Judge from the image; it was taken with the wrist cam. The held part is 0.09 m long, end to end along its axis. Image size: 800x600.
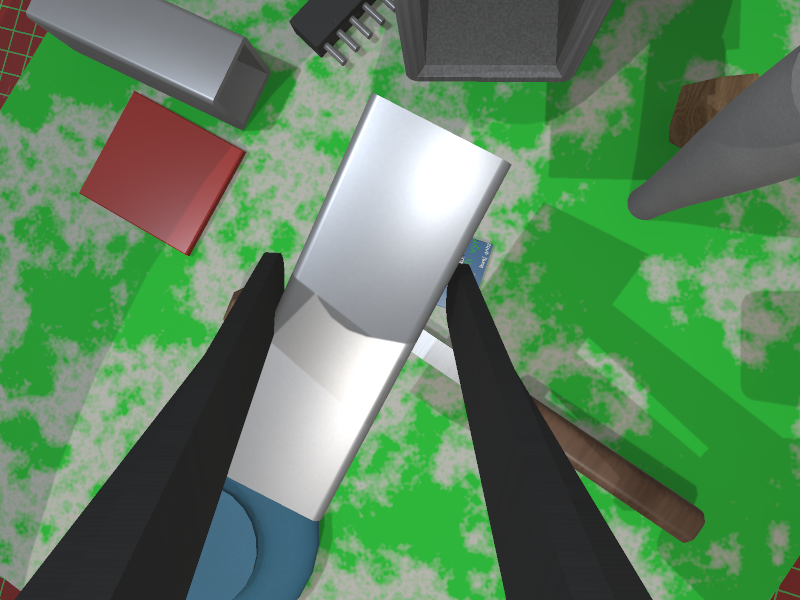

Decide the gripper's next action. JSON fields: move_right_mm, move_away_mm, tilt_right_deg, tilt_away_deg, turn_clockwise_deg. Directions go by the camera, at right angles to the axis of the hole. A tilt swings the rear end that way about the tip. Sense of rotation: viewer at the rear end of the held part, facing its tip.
{"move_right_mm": 9.9, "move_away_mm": -3.2, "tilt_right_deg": 25, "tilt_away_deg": -15, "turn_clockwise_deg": -2}
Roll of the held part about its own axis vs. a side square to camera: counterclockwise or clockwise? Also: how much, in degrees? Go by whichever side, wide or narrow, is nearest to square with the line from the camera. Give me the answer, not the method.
counterclockwise, 4°
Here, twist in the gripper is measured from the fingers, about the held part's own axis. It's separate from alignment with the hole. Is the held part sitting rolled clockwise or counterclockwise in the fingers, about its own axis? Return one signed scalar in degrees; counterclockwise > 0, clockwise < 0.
11
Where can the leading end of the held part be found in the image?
[443, 135]
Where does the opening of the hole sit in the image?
[495, 37]
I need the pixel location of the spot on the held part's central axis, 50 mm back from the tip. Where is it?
[347, 330]
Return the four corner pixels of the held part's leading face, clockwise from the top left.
[369, 90], [512, 164], [500, 168], [391, 112]
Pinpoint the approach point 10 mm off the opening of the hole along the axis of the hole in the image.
[493, 85]
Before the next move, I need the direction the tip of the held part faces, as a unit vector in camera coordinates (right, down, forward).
[0.44, -0.86, -0.26]
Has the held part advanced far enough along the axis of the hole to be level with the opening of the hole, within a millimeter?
no
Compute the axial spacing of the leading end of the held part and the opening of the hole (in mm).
19.3 mm
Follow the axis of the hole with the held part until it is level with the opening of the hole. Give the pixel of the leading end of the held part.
[448, 46]
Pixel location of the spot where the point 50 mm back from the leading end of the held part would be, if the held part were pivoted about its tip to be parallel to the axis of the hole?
[432, 367]
